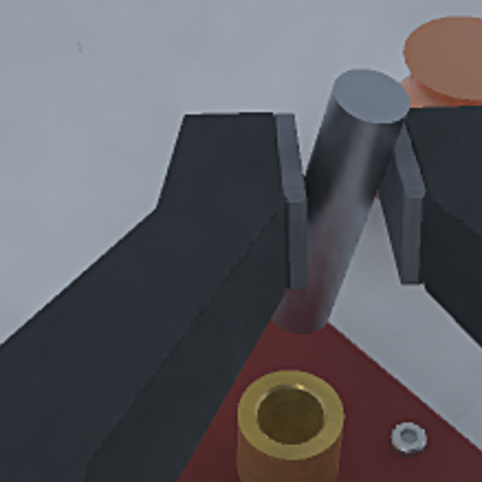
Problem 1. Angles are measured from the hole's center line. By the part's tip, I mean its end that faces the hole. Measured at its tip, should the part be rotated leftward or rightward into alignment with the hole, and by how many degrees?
Rightward, 10°
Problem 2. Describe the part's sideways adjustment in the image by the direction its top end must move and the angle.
Left, 10°
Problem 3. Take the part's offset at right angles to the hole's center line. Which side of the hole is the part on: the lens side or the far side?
the far side
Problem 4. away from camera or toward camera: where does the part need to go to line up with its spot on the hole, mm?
toward camera, 2.0 mm
